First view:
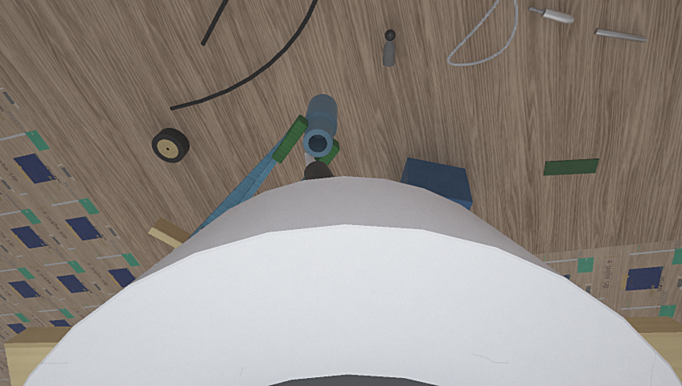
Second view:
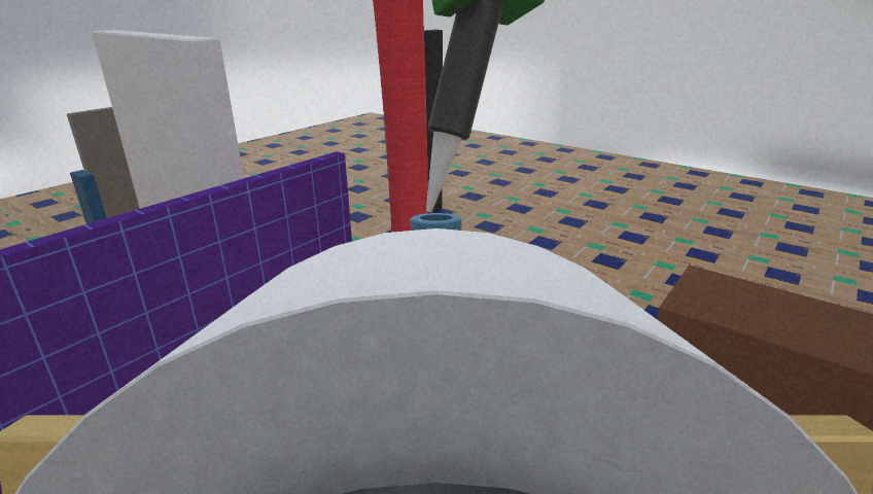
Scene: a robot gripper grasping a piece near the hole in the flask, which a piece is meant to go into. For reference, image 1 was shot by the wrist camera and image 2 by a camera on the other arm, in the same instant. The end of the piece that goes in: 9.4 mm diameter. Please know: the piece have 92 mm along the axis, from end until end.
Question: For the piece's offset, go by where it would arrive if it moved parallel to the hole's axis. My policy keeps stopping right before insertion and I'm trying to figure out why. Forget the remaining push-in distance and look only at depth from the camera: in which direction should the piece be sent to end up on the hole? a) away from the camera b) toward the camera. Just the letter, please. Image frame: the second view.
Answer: a
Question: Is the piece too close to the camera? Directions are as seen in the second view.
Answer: Yes.
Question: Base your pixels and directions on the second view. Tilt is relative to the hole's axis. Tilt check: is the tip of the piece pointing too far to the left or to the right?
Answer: left
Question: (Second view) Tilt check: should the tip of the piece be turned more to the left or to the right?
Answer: right
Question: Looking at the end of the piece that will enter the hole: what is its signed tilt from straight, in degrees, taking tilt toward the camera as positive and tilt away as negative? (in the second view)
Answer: 8.5°
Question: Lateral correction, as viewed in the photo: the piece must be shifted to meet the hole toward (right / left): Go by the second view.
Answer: Right
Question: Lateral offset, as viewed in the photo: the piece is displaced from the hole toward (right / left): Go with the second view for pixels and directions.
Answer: Left
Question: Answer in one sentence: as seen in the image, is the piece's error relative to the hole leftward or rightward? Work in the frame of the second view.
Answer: Its error is leftward.
